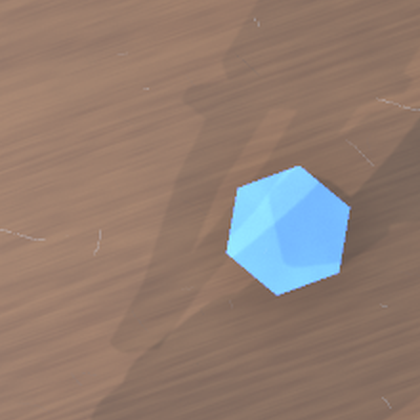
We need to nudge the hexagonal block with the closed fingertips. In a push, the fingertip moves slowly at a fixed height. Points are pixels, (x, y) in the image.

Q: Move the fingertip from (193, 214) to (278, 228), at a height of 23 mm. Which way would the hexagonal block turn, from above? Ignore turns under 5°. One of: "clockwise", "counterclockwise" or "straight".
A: straight
